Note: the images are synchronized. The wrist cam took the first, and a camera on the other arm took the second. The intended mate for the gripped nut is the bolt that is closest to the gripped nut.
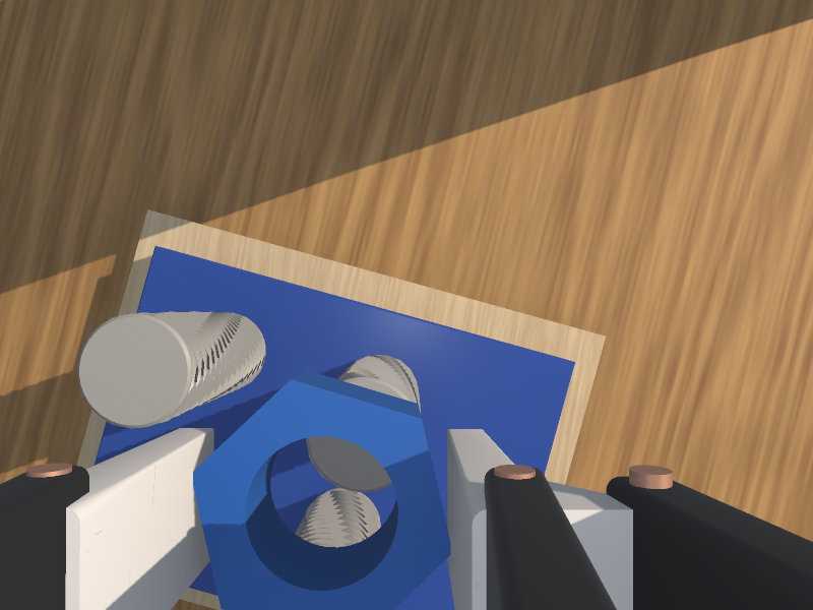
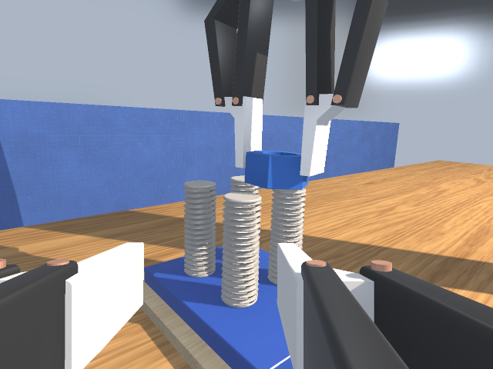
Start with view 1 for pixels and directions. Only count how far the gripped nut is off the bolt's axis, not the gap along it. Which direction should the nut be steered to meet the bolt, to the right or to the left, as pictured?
It should be steered to the right.

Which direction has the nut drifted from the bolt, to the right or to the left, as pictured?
It has drifted to the left.

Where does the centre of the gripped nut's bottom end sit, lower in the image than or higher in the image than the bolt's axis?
Lower

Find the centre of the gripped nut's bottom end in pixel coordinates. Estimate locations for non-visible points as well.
[334, 482]

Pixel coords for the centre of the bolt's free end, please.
[363, 435]

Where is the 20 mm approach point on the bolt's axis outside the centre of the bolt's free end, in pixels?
[354, 458]

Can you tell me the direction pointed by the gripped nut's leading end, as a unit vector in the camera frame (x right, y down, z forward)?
[-0.01, 0.03, 1.00]

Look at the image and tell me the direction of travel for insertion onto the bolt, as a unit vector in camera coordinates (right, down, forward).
[0.01, 0.01, 1.00]

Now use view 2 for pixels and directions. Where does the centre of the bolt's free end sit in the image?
[289, 188]

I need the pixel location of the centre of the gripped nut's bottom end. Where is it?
[276, 183]

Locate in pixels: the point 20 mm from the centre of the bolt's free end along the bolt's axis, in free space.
[290, 159]

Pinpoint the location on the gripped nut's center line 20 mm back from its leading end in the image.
[279, 154]

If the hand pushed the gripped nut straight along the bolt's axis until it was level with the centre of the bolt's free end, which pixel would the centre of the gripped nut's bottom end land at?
[276, 189]

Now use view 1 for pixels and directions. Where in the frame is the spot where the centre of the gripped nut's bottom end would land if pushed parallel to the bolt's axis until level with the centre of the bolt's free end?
[336, 477]
